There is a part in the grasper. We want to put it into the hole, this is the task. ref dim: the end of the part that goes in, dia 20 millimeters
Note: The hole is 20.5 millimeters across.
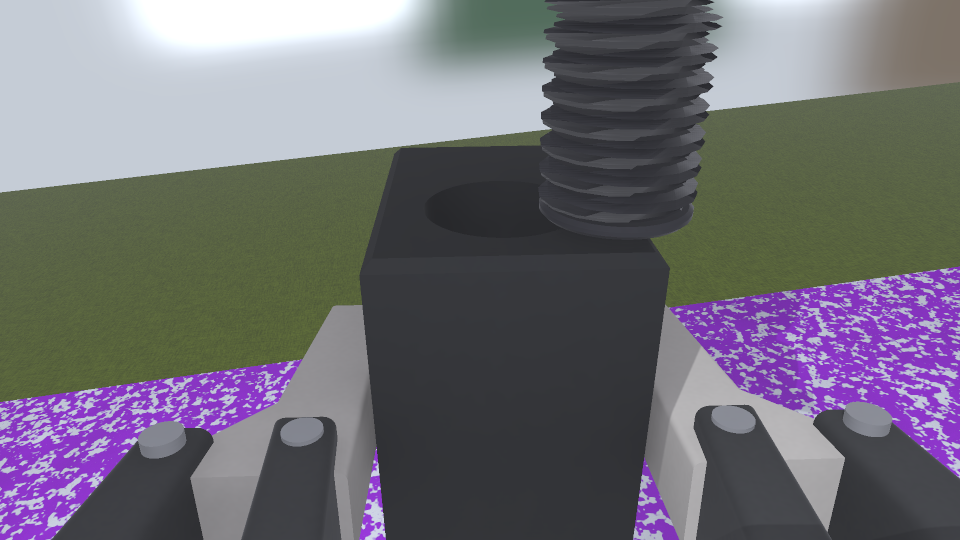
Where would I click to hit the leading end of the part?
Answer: [613, 210]

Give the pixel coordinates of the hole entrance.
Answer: [501, 206]

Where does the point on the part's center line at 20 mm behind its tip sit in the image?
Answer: [628, 47]

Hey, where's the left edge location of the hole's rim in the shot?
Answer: [425, 203]

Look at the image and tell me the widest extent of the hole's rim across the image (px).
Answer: 156 px

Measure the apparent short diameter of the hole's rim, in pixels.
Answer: 57 px

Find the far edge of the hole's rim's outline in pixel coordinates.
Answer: [508, 180]

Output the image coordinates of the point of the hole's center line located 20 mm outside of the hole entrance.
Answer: [502, 47]

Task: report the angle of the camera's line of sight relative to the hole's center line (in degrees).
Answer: 69 degrees

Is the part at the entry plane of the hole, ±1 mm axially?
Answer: Yes

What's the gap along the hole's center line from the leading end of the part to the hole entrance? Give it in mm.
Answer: 0 mm

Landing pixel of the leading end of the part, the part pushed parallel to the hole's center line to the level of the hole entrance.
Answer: [613, 212]
